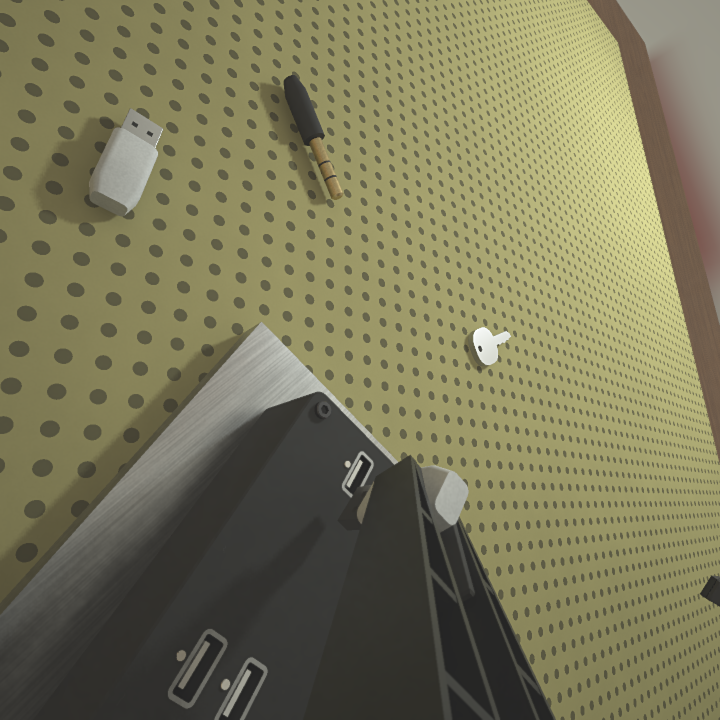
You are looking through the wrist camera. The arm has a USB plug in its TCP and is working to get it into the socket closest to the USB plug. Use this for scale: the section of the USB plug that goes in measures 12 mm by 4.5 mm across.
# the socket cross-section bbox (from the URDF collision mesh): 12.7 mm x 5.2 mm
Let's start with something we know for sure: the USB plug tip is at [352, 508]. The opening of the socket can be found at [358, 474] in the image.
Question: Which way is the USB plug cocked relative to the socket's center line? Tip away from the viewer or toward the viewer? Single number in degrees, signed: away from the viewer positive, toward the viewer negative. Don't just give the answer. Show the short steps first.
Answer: Tip at [352, 508]
30 mm back along its center line: [424, 500]
If it were straight, that would be at [430, 506]
The difference has a component of 5.1 px toward the viewer
At about 2.83 px/mm, that's 5.1 / 2.83 = 1.8 mm
Its tail end leans asin(1.8 / 30) = 3° that way, so its tip points away from the viewer
Answer: 3
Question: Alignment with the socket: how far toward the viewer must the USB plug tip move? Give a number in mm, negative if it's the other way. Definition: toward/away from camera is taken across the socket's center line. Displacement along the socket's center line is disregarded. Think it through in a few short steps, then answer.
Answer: Tip at [352, 508], socket at [358, 474]
Gap along the axis ≈ 6.5 mm
Pushed straight in, it lands at [338, 508]
Its miss has a component of 21.1 px toward the viewer
Scale that way ≈ 2.57 px/mm
Offset = 21.1 / 2.57 = 8.2 mm
Answer: -8.2
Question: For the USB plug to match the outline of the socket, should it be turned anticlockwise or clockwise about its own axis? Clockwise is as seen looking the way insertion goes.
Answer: Anticlockwise
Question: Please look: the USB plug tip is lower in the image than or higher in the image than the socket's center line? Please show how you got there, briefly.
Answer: Tip at [352, 508], socket at [358, 474]
Gap along the axis ≈ 6.5 mm
Pushed straight in, it lands at [338, 508]
Its miss has a component of 32.3 px toward the bottom of the picture
Scale that way ≈ 3.4 px/mm
Offset = 32.3 / 3.4 = 9.5 mm
Answer: Lower
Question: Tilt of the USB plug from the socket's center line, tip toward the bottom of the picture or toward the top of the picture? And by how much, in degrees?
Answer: 3° down
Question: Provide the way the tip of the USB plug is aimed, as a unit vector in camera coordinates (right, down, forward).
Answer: [-0.59, 0.30, 0.75]
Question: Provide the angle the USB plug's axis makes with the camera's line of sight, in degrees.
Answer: 35
